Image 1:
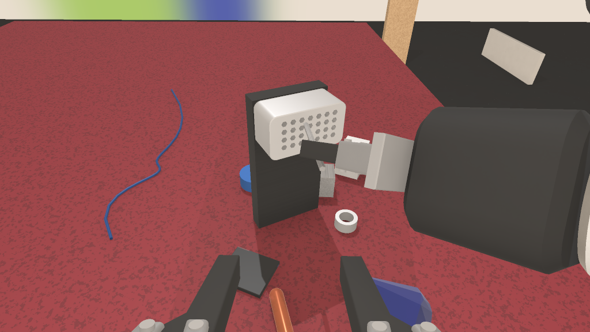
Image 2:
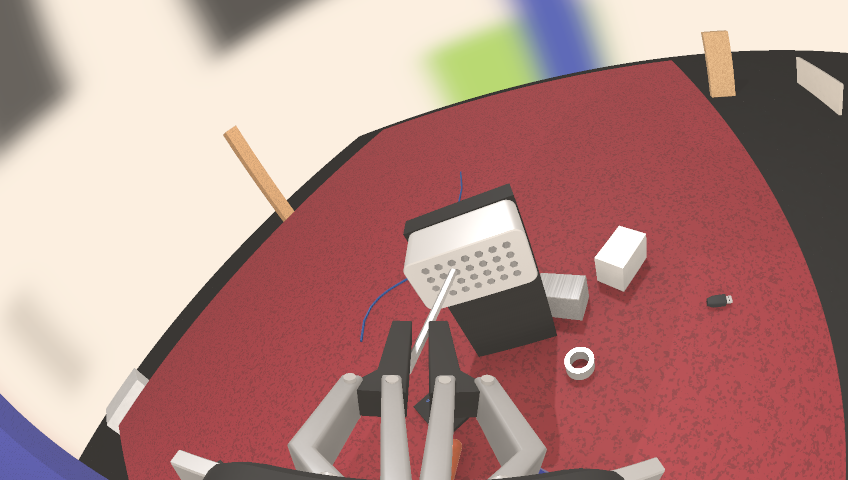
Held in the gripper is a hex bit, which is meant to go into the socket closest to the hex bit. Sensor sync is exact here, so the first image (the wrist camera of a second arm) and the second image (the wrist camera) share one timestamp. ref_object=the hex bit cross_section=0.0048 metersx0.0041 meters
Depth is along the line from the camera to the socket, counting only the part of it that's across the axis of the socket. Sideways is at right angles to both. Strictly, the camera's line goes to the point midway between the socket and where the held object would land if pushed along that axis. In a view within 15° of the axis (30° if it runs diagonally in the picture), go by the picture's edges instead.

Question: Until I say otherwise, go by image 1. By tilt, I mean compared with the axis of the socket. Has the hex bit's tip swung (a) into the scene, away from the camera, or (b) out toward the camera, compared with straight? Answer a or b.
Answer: a

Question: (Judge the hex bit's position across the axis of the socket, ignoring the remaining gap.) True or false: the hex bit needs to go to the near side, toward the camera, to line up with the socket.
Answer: True

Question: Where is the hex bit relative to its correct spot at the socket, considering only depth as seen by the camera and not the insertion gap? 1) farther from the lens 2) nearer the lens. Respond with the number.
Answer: 1

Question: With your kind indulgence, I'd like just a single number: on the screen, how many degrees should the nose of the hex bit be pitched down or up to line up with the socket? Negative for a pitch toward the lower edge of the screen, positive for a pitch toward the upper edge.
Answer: -13°
